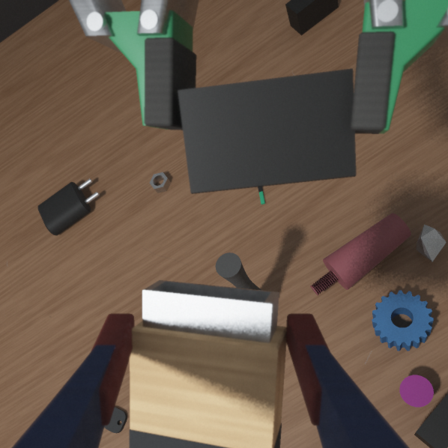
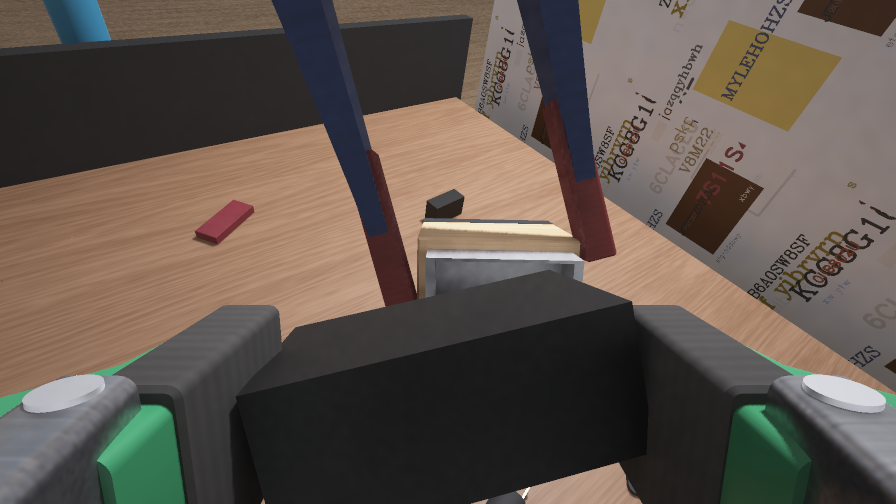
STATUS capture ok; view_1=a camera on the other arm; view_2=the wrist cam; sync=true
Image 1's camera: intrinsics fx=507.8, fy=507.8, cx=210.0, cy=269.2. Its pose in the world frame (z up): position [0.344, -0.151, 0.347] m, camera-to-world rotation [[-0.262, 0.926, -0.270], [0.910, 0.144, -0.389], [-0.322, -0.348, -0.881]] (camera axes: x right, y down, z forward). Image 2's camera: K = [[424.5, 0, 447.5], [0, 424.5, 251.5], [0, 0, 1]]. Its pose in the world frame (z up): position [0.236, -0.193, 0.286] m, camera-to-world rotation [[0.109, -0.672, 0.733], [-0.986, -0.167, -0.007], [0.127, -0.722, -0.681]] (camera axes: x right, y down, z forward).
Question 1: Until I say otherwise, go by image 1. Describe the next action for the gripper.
Swing the held box lid's back end 8° to the right and 5° further from the camera, pivoting on its leading end. Twist it 12° clockwise, as seen from its back end. Move the held box lid 15.7 mm to the left and 1.6 mm further from the camera. Then guide it straight on.
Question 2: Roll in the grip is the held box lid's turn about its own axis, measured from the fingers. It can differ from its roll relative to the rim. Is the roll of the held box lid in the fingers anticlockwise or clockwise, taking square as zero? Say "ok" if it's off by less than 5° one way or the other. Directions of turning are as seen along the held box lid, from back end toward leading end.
anticlockwise
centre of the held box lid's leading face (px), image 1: [270, 181]
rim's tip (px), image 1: [211, 291]
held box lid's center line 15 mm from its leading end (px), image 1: [266, 126]
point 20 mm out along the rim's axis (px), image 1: [213, 224]
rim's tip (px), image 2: [503, 286]
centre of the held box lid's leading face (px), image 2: [436, 348]
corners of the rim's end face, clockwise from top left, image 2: [425, 257], [584, 260], [579, 314], [425, 311]
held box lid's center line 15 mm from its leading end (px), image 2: [447, 384]
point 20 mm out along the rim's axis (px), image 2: [516, 314]
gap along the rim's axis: 33.2 mm
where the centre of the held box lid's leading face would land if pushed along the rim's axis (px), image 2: [440, 292]
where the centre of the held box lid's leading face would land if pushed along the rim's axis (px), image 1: [264, 295]
